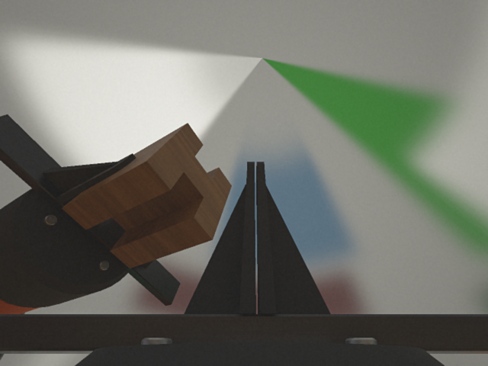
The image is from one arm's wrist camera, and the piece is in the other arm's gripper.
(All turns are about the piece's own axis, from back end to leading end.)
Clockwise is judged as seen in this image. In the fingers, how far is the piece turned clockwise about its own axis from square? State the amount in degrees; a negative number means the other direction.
0
